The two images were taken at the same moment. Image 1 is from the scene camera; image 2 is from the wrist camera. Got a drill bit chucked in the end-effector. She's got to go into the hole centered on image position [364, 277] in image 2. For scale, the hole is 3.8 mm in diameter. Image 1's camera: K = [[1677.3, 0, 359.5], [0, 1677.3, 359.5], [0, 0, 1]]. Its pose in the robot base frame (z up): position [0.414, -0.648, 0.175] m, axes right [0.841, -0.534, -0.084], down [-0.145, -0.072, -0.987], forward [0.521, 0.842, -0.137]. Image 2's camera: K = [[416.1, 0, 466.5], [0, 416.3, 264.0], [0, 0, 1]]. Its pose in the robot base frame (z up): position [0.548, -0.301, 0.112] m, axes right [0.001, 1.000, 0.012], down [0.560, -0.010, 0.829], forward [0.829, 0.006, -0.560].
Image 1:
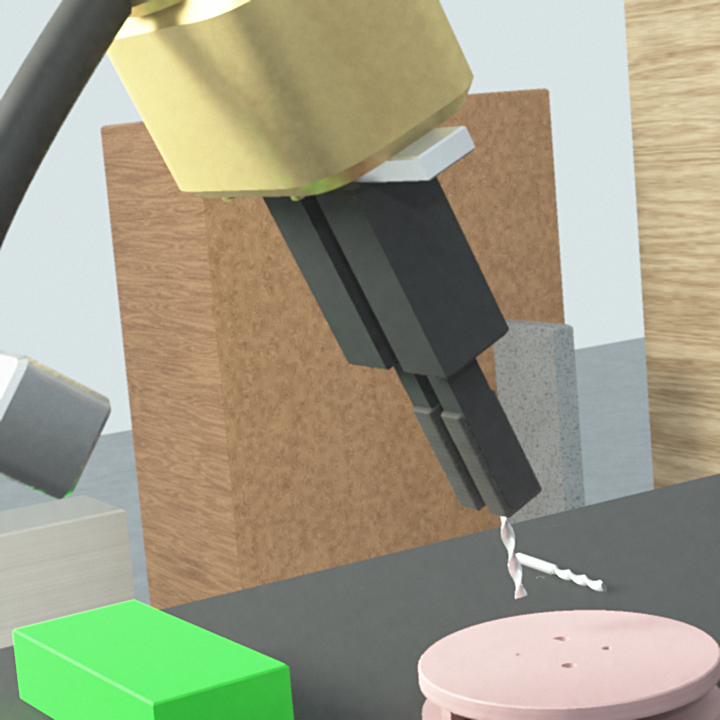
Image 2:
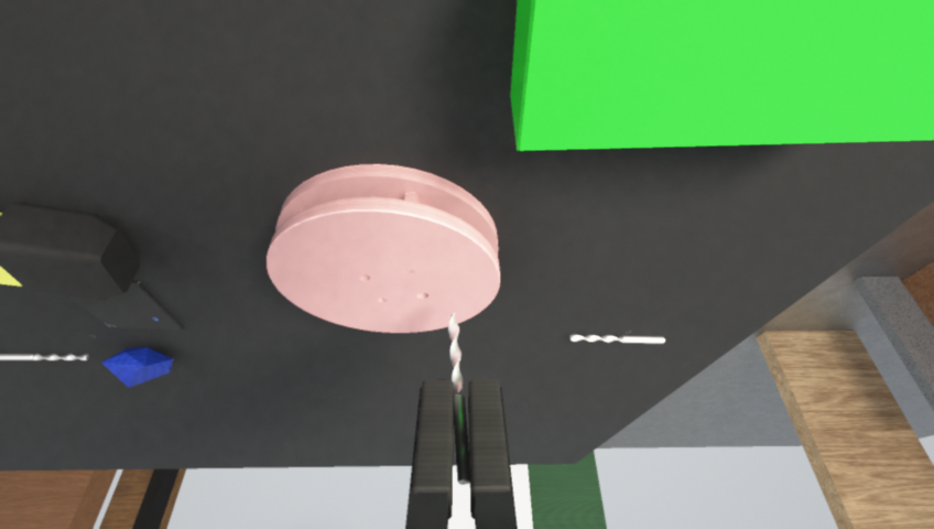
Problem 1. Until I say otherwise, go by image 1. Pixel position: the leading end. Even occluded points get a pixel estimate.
(521,596)
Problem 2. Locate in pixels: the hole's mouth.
(569,665)
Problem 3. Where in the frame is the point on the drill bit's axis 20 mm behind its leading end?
(505,523)
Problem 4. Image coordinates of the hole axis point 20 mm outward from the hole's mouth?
(563,586)
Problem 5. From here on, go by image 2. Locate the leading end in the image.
(452,316)
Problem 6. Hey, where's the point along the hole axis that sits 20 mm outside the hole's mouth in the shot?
(355,334)
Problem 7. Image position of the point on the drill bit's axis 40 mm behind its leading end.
(461,442)
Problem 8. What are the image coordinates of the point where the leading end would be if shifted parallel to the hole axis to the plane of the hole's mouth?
(453,289)
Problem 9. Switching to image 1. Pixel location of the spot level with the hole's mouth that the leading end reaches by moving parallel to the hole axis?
(523,633)
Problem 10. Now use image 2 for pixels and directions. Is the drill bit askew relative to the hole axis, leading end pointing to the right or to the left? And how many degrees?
left, 2.8 degrees
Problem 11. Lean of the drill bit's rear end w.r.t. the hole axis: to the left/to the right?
right
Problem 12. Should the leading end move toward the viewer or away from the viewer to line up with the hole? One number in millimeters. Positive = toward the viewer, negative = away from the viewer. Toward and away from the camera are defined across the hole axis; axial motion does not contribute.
3.8
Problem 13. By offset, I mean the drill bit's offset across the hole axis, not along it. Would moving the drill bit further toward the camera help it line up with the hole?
Yes
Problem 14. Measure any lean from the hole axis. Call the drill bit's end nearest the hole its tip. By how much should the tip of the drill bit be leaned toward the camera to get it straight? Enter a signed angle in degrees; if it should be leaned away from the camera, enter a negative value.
7.4°
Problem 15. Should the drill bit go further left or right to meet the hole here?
left
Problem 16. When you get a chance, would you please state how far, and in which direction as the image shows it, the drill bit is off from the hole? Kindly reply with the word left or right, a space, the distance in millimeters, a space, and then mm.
right 29.4 mm
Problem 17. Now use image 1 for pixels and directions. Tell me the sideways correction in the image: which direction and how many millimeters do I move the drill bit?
Right, 10.8 mm
